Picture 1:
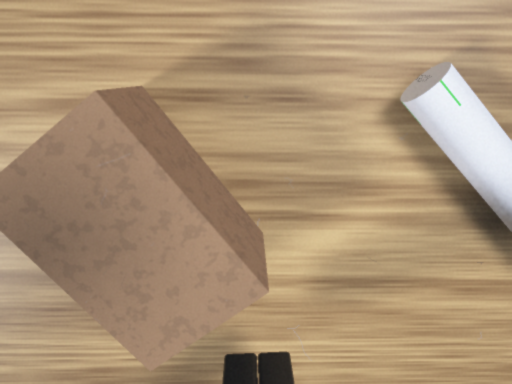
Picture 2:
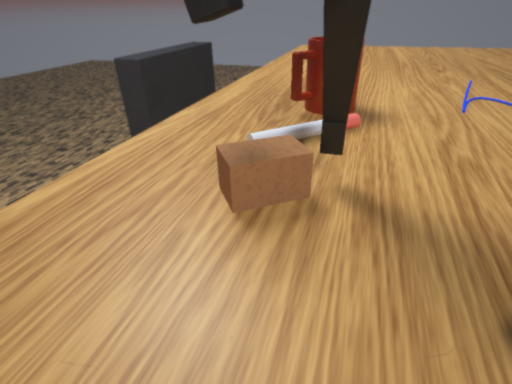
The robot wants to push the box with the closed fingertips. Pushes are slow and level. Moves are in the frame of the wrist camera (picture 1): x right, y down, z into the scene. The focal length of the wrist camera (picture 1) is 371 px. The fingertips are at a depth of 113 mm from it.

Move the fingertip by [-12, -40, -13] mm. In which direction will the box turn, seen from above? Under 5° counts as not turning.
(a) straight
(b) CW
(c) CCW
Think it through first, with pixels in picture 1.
The push goes from [257, 375] to [213, 250].
In picture 1, it goes mostly up.
The center of mass is at [145, 219]. Projected to the push's height, it's at [136, 233].
The push's line passes right of the center of mass.
Pushing up, right of the center of mass, turns it counterclockwise.
Answer: c

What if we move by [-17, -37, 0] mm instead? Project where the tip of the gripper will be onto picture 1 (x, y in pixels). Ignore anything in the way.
[202, 254]

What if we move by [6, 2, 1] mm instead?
[276, 382]
